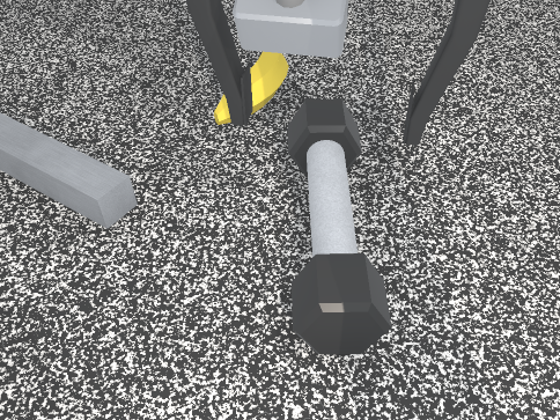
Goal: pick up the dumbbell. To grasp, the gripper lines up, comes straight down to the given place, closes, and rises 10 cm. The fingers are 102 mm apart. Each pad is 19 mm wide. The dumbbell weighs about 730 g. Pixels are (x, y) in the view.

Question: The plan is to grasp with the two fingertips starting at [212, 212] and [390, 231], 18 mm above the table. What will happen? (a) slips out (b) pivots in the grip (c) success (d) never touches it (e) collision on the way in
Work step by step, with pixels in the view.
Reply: Way in: clear.
The fingers overlap it by 15 mm from their tips.
Width at the pads: 23 mm
Once gripped, the pads press on it head-on.
Weight: about 730 g
Center of mass: [330, 209], 10 mm horizontally from the middle of where it's gripped
The pads can hold that.
Answer: c
